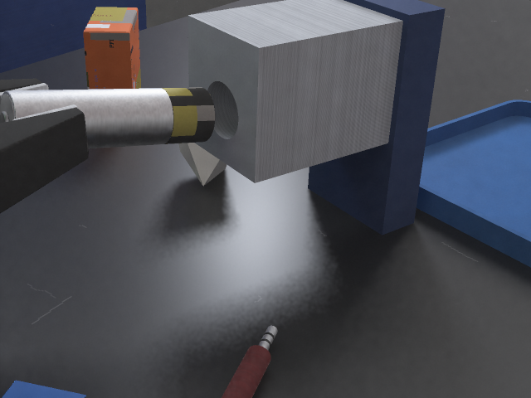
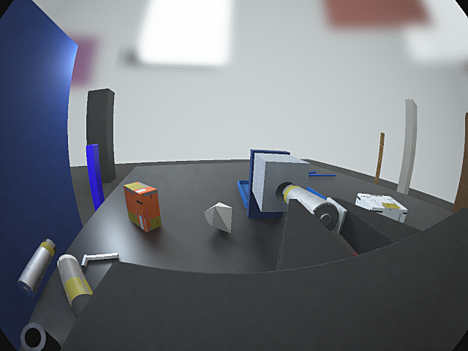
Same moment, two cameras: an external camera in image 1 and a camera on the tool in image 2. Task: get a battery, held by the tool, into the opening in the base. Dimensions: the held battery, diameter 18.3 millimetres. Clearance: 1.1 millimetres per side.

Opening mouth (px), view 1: (221, 110)
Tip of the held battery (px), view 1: (202, 114)
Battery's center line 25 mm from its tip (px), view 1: (133, 117)
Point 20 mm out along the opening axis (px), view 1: (171, 122)
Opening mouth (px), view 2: (286, 192)
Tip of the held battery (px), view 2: (292, 194)
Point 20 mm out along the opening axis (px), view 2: (293, 200)
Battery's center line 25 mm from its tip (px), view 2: (301, 201)
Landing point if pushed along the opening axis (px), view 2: (288, 191)
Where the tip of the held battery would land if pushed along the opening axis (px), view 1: (225, 109)

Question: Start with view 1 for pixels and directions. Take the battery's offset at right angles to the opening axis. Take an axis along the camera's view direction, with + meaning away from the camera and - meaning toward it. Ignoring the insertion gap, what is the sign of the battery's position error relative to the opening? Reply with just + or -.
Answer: -

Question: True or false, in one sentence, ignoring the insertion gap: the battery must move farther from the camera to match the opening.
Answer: True, it must move farther from the camera.
